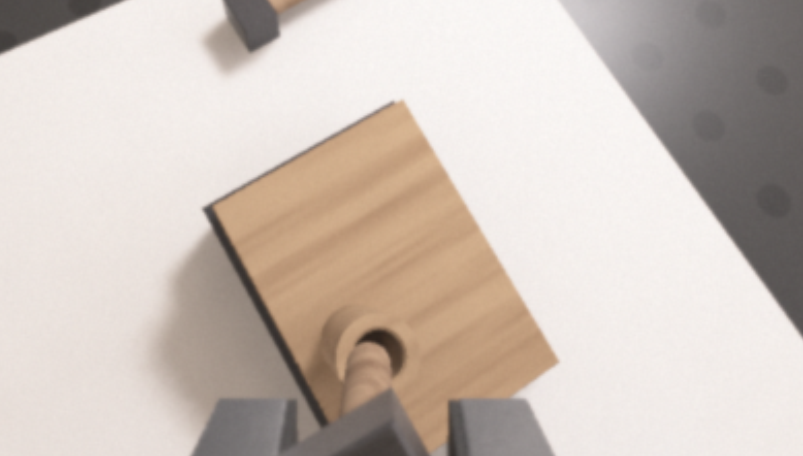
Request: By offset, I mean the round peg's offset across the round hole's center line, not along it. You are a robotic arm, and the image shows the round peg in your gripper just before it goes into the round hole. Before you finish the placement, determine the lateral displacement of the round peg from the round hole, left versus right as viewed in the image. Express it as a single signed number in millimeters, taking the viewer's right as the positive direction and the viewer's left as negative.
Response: -4 mm
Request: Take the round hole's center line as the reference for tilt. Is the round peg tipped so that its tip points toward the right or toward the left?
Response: Its tip points toward the right.
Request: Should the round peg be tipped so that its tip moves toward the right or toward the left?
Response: Its tip should move toward the left.
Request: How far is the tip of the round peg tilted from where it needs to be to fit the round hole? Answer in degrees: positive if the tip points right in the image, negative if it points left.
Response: +8°
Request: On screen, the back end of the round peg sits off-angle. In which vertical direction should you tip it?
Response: Up
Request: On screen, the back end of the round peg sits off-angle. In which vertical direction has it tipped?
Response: Down
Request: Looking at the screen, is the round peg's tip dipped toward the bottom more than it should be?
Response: No
